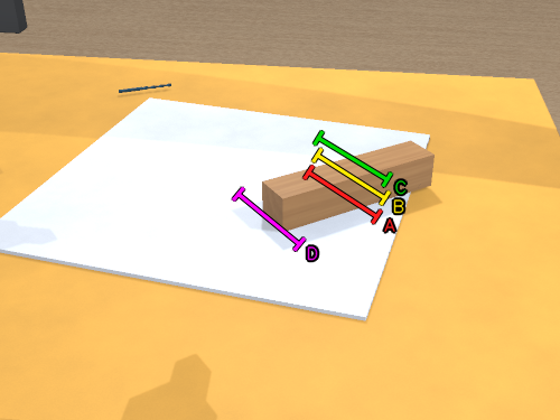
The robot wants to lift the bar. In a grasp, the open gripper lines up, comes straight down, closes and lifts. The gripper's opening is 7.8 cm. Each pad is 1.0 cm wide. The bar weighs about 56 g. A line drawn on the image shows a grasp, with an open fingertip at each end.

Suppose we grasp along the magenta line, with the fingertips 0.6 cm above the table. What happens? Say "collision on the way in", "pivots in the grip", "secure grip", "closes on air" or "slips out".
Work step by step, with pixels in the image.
Open fingertips: (238, 194) and (299, 244)
Way in: clear.
The fingers overlap it by 1.9 cm from their tips.
Width at the pads: 2.6 cm
Once gripped, the pads press on it about 10° from head-on.
Weight: about 56 g
Center of mass: (350, 183), 6.5 cm horizontally from the middle of where it's gripped
The pads can hold that.
Answer: secure grip
